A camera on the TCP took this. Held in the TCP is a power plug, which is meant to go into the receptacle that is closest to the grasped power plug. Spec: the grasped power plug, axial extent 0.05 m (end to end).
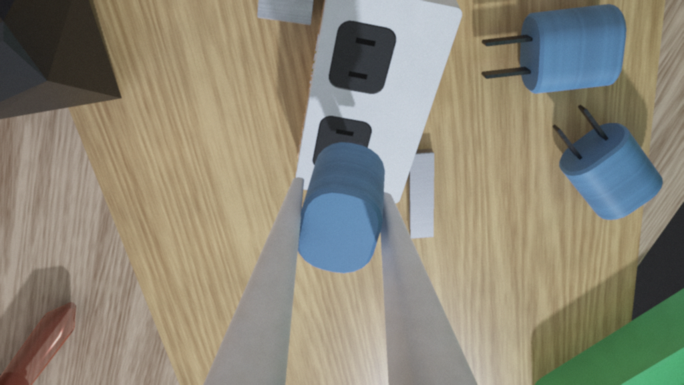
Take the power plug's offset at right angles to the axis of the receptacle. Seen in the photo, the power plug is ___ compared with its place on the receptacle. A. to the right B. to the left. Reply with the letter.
A
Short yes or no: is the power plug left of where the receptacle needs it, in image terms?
No
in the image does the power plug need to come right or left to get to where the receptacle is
left
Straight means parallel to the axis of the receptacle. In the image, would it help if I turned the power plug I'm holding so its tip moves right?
No
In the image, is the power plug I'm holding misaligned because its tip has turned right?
Yes
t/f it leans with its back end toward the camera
true
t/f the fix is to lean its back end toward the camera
false
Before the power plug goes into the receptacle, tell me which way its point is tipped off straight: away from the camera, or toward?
Away
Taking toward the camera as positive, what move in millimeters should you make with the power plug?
-2.0 mm
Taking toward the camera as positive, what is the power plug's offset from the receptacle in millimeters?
2.0 mm
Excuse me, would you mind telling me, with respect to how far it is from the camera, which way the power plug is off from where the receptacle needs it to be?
Too near the camera
